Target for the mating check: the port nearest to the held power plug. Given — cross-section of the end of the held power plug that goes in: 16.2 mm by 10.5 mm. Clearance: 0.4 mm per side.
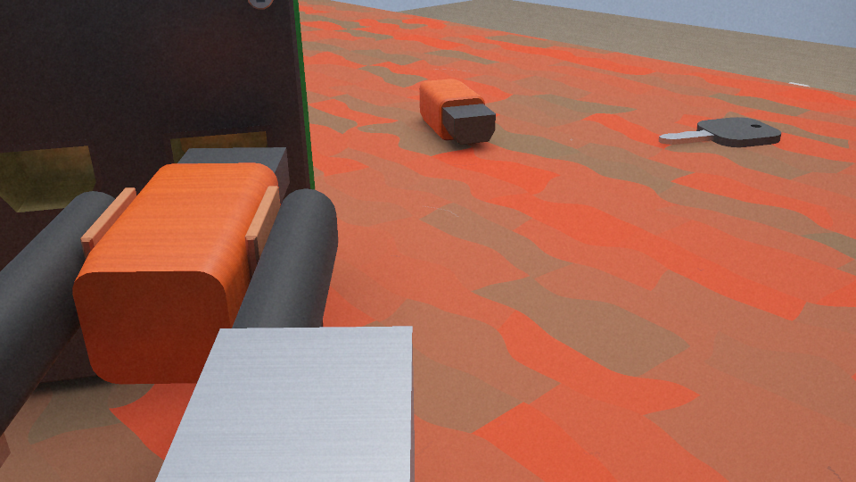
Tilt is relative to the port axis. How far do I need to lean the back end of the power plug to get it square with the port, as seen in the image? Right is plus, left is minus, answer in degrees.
11.3°
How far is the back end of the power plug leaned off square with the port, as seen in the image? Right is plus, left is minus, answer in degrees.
-11.3°
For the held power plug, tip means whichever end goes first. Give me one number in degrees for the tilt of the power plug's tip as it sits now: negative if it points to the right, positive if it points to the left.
-11.3°
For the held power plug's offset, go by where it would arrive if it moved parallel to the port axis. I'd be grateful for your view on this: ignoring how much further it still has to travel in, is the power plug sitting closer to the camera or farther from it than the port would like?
closer
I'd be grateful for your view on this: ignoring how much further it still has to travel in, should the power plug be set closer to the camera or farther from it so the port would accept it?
farther
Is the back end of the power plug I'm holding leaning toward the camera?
No.
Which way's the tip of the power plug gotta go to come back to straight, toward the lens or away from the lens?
Away
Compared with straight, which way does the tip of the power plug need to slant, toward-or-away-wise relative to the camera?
Away from the camera
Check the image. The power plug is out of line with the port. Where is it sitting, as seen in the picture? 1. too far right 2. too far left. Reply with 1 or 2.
1
